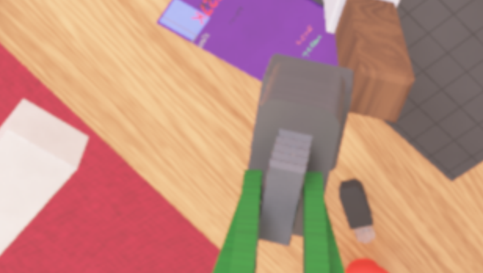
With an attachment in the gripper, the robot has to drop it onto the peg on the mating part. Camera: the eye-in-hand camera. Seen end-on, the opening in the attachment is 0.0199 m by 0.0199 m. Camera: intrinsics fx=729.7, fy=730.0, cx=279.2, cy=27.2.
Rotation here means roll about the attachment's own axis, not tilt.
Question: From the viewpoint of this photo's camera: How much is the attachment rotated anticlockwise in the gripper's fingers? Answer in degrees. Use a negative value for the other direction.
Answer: -8
